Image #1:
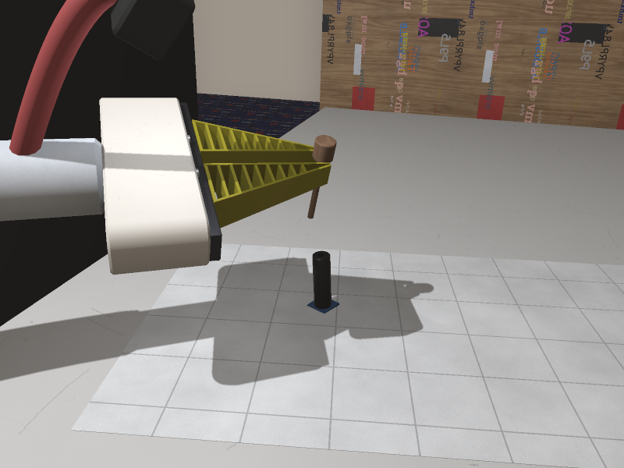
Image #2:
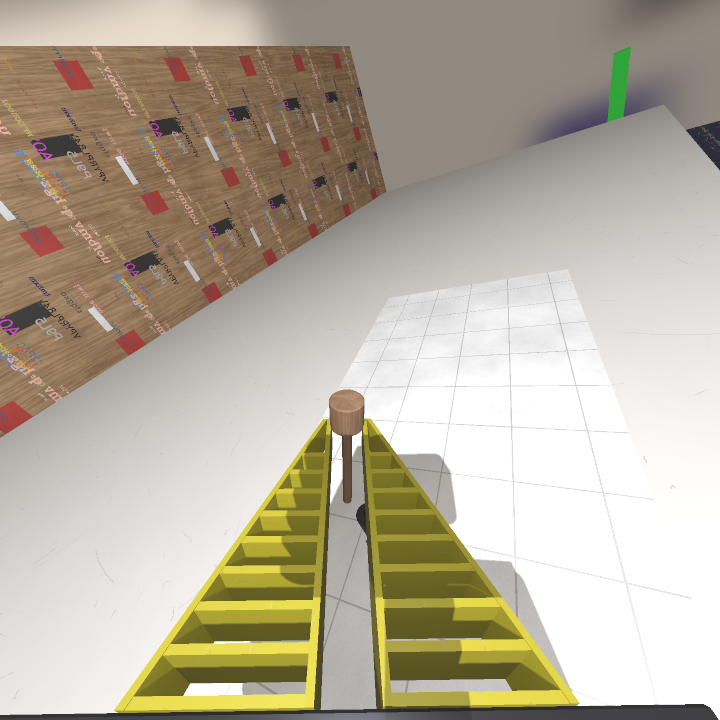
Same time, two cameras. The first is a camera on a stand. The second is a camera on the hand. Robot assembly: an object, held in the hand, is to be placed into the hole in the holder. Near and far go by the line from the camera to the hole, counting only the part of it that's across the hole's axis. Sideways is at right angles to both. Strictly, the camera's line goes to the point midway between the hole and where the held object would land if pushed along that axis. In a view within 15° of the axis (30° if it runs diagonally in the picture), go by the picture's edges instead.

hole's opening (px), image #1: (321, 255)
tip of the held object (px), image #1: (310, 217)
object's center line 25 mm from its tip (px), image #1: (316, 188)
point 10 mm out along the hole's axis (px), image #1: (320, 242)
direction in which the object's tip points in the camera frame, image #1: [-0.16, 0.74, 0.66]
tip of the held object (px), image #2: (347, 500)
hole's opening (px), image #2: (367, 513)
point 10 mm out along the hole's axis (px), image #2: (362, 505)
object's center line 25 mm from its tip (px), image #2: (347, 465)
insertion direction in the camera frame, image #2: [0.29, 0.75, 0.59]
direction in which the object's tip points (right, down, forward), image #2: [0.00, 0.85, 0.53]
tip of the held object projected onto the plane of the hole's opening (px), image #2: (363, 526)
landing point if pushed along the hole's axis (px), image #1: (311, 255)

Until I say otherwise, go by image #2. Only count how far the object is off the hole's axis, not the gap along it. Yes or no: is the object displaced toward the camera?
Yes

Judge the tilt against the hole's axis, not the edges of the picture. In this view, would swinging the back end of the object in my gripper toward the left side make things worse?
No

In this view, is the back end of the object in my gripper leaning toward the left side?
No

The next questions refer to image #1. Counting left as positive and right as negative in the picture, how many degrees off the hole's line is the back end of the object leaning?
-11.0°

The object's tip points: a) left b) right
a
